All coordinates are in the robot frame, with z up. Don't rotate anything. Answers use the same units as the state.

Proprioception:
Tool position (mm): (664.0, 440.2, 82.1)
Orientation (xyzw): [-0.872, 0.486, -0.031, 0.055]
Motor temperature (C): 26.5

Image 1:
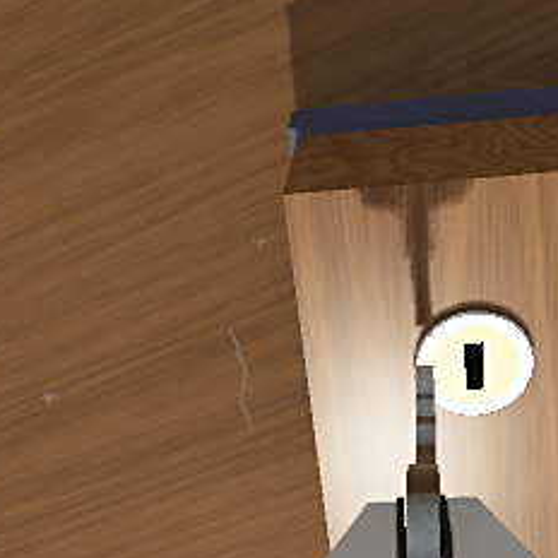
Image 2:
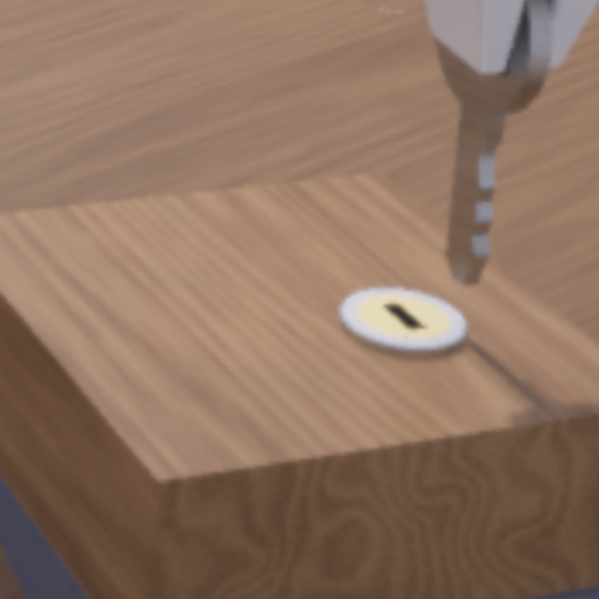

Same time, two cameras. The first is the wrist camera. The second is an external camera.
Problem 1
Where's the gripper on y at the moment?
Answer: 440.2 mm
